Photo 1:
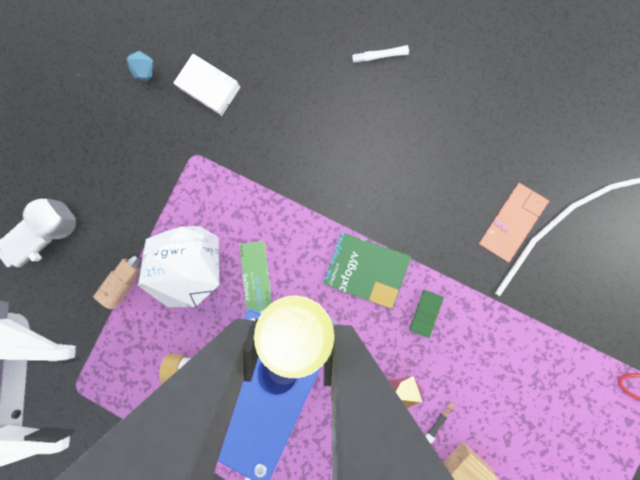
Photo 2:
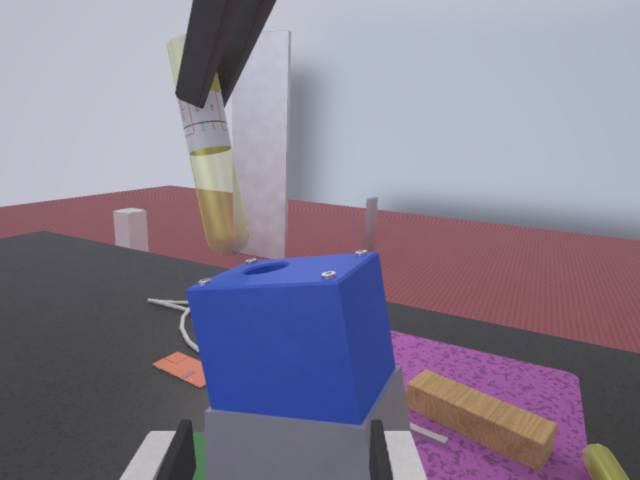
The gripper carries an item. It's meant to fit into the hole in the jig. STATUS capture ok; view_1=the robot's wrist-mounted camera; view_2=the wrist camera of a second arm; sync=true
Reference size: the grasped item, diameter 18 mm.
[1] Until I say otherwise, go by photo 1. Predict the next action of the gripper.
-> Tilt the item's rear end 5° left, pivoting on its tip. Move the item 5.3 mm left and 14.1 mm down in the image. Then slide it straight in.
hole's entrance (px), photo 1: (277, 373)
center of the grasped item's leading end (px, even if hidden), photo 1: (288, 342)
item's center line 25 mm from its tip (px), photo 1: (289, 341)
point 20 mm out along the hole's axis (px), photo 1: (272, 377)
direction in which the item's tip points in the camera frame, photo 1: [-0.10, 0.28, 0.96]
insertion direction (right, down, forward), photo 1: [-0.01, 0.26, 0.97]
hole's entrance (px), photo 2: (265, 267)
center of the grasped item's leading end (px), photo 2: (231, 255)
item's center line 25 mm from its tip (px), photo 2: (219, 197)
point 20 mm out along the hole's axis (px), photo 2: (256, 220)
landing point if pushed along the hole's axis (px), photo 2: (234, 270)
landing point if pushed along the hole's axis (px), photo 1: (289, 341)
